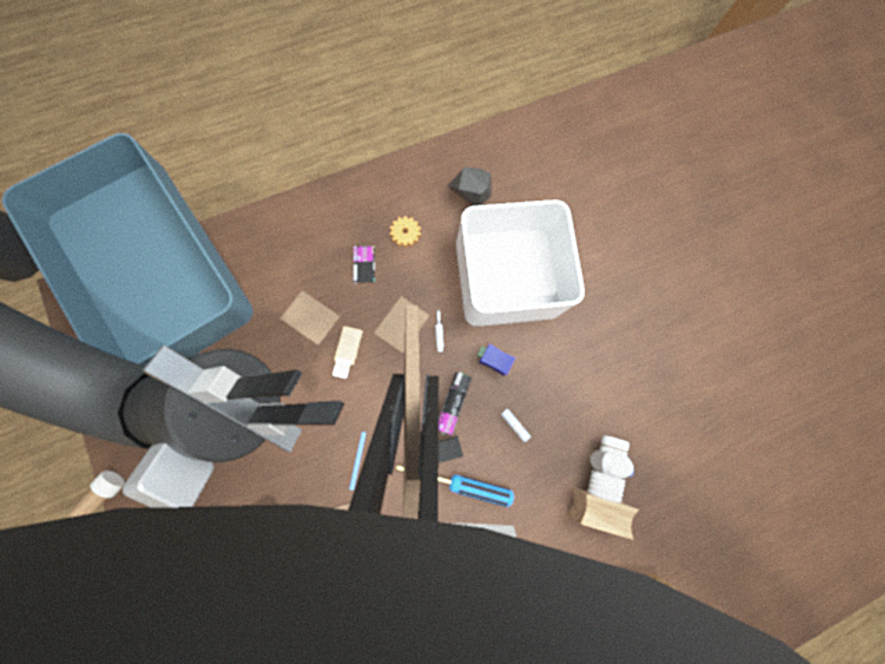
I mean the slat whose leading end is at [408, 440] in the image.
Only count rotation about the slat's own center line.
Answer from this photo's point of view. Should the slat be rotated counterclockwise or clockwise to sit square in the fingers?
clockwise

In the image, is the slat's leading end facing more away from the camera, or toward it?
away

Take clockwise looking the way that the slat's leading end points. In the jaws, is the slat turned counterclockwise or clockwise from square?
counterclockwise

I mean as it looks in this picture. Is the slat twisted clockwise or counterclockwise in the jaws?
counterclockwise
